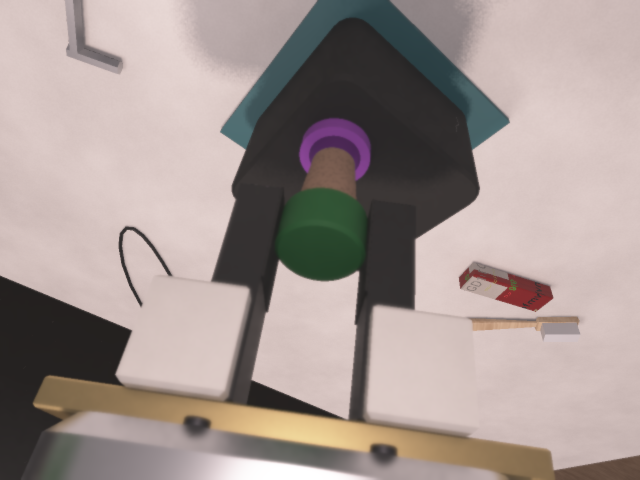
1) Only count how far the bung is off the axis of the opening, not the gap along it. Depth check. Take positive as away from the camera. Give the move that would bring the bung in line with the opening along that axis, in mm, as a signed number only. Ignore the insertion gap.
+5.8
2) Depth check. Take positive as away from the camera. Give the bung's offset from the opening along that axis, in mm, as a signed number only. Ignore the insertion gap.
-5.8
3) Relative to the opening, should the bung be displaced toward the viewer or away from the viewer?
Away from the viewer
